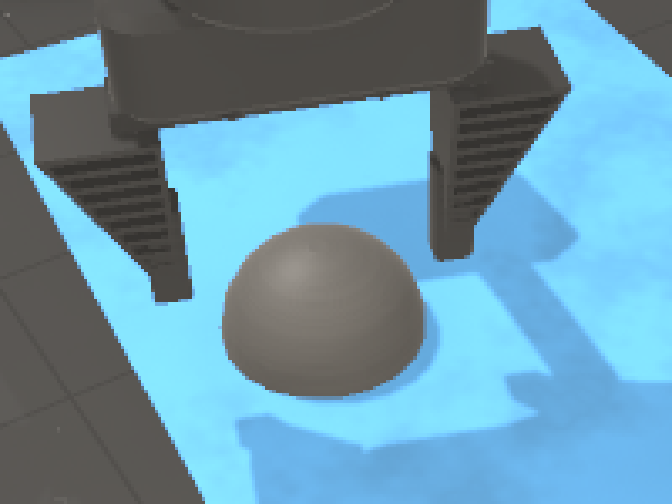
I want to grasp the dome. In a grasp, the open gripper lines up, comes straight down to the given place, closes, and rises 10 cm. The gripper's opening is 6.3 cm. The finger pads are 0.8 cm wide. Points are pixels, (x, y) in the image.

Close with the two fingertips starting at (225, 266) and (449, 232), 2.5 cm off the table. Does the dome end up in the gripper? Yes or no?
No
